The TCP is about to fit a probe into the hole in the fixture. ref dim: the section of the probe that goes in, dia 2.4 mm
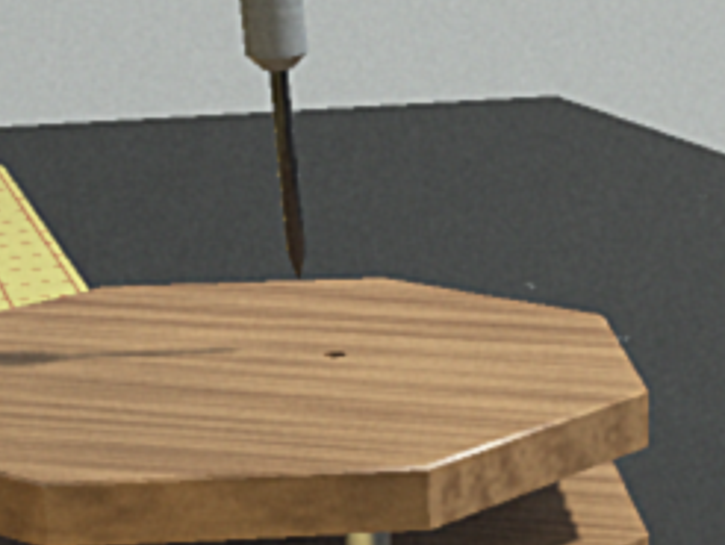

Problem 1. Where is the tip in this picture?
x=299, y=278

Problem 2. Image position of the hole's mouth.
x=334, y=354

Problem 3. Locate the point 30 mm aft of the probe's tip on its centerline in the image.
x=275, y=42

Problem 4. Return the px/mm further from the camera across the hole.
1.9

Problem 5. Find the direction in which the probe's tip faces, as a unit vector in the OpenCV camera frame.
[0.03, 0.93, 0.37]

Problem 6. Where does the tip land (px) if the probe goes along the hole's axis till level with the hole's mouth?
x=302, y=347

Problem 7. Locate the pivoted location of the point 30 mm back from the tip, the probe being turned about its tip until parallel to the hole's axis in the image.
x=286, y=40

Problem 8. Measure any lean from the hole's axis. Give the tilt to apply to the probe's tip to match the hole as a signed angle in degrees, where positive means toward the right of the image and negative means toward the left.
-2.6°

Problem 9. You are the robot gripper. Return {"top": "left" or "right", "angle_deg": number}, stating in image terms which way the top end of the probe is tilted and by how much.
{"top": "left", "angle_deg": 2.6}

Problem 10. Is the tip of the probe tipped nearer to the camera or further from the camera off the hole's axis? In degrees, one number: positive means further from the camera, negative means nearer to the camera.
2.6
